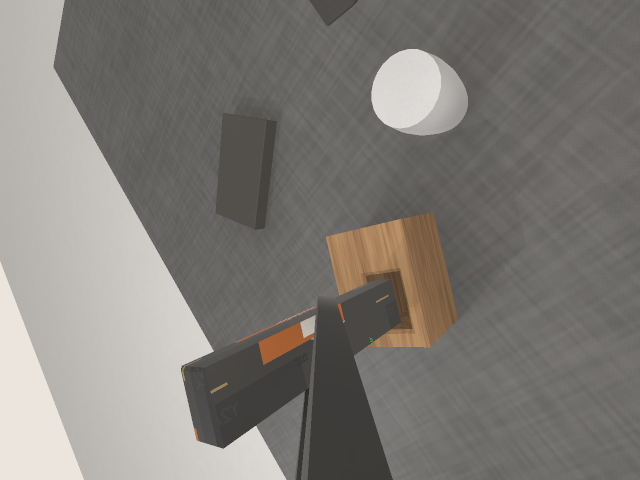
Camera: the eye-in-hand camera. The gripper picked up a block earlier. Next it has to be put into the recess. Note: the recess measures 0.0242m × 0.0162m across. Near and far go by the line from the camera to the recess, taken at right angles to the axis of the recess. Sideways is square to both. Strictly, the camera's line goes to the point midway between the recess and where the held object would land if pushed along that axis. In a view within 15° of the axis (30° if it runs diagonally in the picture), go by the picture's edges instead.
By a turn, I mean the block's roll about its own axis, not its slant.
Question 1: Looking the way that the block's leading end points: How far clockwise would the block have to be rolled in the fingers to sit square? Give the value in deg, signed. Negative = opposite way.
+26
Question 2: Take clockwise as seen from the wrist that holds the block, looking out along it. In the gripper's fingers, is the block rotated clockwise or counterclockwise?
Counterclockwise
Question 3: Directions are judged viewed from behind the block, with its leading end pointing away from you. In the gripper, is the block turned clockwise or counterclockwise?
Counterclockwise
